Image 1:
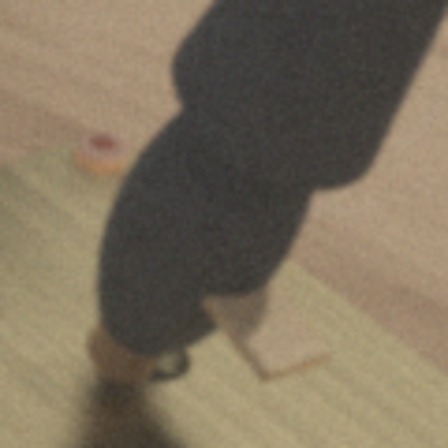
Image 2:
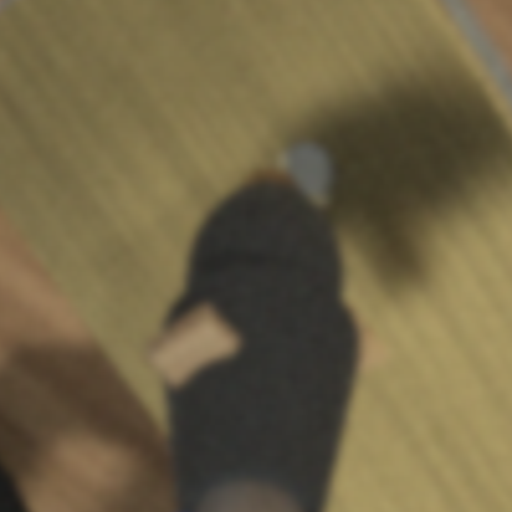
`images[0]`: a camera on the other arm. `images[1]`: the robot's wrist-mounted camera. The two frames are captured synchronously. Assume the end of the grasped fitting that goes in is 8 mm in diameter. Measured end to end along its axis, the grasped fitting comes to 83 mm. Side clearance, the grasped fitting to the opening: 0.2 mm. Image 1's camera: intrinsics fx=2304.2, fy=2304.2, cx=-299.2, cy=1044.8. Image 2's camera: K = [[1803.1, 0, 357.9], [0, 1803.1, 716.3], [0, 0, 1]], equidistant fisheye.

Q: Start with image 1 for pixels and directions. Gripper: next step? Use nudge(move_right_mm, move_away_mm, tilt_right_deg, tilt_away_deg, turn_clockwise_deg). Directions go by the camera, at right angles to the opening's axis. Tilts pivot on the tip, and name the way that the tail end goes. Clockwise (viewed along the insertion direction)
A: nudge(3.8, 3.1, -17, 6, 0)
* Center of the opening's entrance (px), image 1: (153, 359)
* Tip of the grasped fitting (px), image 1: (118, 356)
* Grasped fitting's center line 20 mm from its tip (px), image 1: (204, 219)
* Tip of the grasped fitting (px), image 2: (270, 194)
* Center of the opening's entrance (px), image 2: (307, 175)
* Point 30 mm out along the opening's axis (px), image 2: (228, 262)
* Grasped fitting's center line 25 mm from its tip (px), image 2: (263, 301)
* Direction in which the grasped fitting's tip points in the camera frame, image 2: [-0.01, -0.72, 0.70]
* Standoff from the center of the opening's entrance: 1.8 mm
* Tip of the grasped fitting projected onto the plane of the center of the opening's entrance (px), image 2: (274, 189)
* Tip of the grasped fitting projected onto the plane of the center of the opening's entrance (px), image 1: (116, 370)
